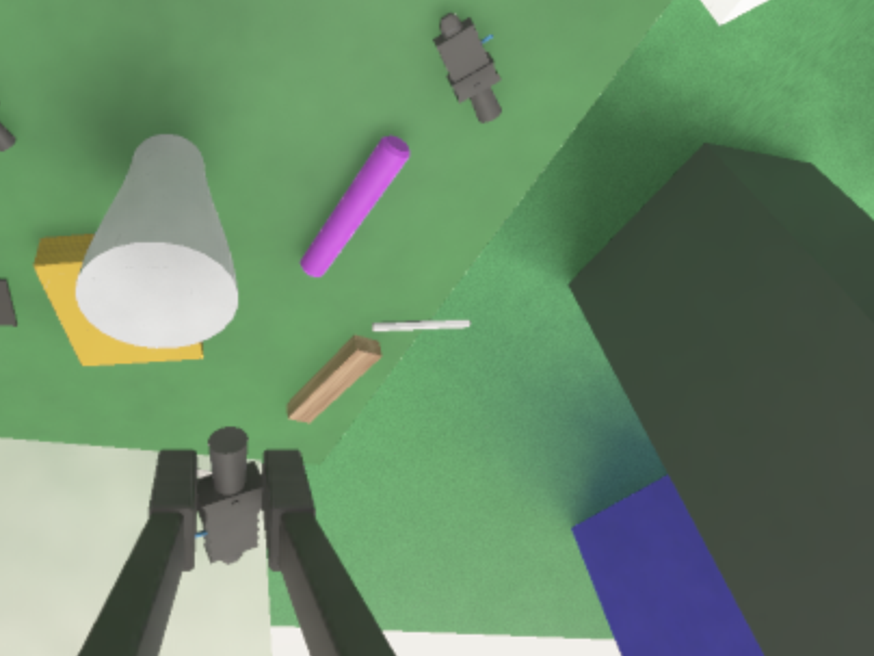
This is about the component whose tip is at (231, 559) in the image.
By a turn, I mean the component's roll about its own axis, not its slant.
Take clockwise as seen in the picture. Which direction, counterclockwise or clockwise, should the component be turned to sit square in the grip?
Clockwise
